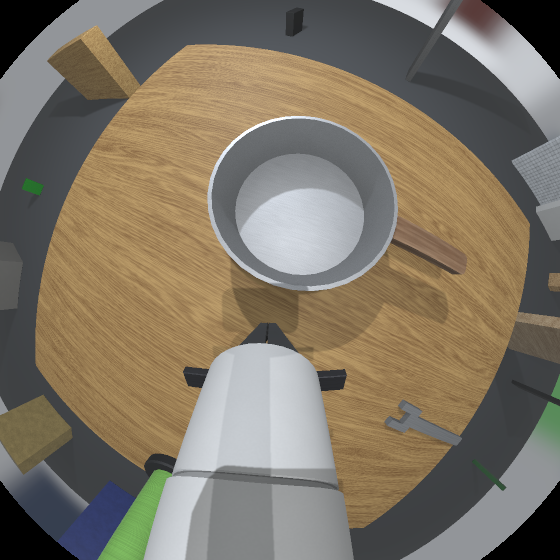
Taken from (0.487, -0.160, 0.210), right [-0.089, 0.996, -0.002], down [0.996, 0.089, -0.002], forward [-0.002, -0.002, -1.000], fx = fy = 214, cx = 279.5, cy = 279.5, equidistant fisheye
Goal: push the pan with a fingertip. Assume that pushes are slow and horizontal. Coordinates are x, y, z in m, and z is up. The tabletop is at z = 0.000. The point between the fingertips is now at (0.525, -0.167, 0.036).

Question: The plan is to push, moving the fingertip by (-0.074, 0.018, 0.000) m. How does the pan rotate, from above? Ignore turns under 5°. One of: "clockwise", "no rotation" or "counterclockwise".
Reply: no rotation
